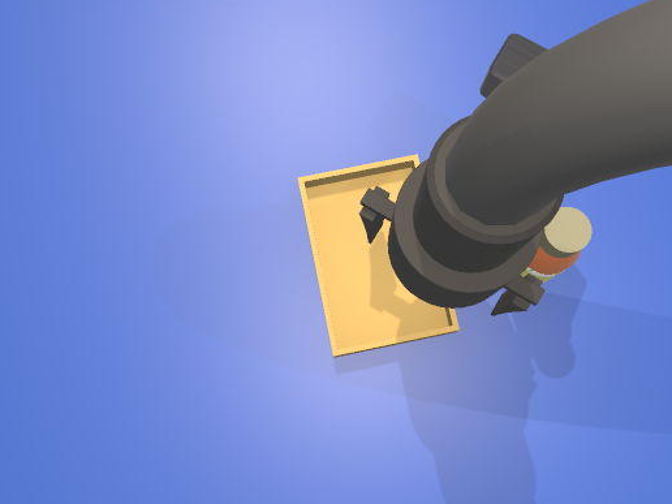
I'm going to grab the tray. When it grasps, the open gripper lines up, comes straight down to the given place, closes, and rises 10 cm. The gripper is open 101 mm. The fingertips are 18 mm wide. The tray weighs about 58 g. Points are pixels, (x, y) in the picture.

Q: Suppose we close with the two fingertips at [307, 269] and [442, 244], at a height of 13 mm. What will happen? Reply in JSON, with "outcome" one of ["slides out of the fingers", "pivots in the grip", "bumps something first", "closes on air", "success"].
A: {"outcome": "success"}
